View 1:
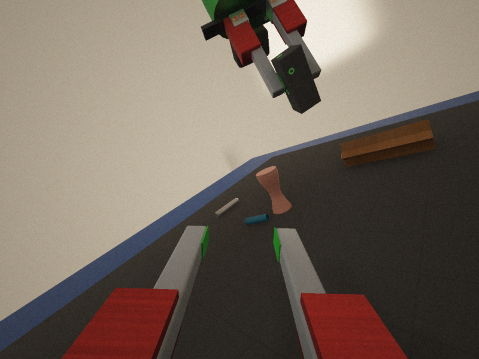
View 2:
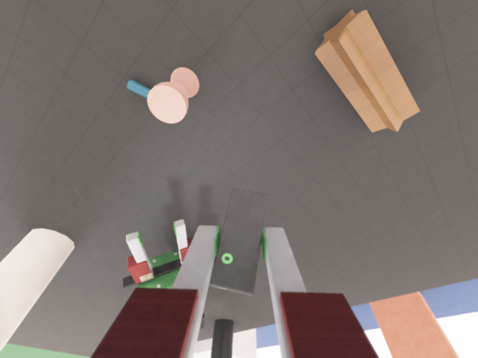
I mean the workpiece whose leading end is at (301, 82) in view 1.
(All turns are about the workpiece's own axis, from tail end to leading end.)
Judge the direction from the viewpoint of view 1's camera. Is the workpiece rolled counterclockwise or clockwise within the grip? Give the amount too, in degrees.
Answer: 10° counterclockwise

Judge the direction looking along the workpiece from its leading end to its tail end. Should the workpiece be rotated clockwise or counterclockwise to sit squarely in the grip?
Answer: Clockwise

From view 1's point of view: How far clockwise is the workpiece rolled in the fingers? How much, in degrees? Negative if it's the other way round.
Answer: -10

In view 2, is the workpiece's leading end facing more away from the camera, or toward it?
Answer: Away

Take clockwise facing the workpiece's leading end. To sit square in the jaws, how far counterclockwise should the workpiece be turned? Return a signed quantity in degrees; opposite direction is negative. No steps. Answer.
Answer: -10
